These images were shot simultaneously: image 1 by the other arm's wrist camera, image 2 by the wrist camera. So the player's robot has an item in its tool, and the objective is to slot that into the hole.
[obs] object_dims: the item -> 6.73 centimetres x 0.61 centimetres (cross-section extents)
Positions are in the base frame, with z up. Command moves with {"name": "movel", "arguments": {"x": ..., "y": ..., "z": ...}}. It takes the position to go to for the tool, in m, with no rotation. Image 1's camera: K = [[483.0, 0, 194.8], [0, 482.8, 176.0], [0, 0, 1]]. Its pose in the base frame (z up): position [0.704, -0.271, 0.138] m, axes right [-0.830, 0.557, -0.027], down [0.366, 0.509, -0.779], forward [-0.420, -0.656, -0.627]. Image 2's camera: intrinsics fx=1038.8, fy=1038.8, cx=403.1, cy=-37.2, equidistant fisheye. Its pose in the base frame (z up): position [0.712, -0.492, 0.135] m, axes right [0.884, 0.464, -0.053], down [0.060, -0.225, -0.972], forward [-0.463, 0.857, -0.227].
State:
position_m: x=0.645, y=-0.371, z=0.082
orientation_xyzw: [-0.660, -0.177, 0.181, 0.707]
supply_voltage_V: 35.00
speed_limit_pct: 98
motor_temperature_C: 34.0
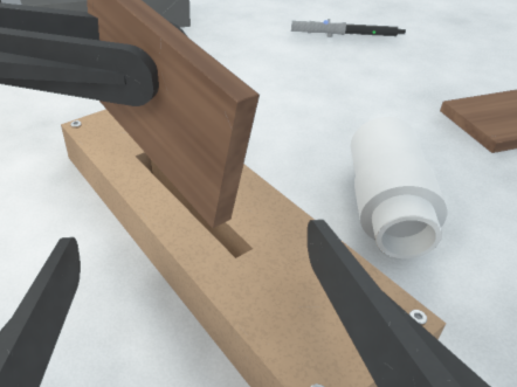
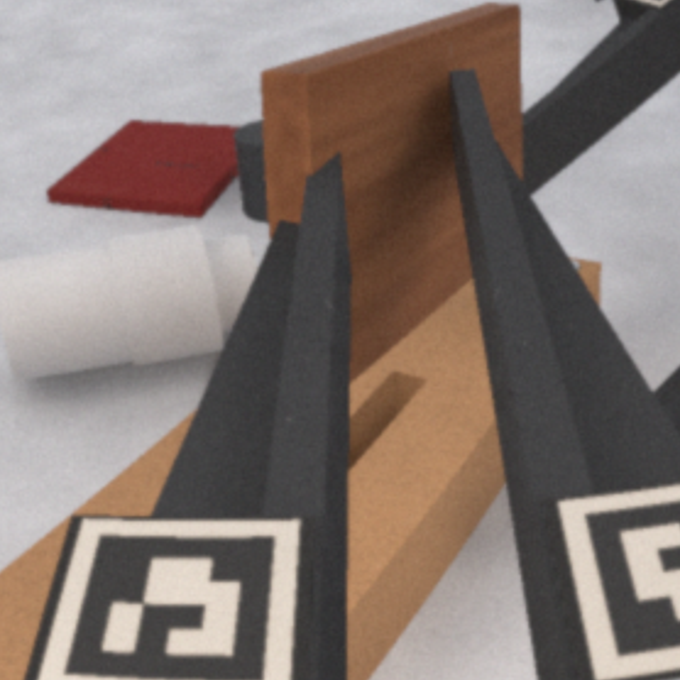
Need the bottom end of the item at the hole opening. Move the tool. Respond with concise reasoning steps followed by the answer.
Now at x=0.645, y=-0.371, z=0.082
Move by x=-0.017, y=-0.010, z=-0.034
x: 0.645 - 0.017 = 0.628
y: -0.371 - 0.010 = -0.381
z: 0.082 - 0.034 = 0.048
=> {"name": "movel", "arguments": {"x": 0.628, "y": -0.381, "z": 0.048}}
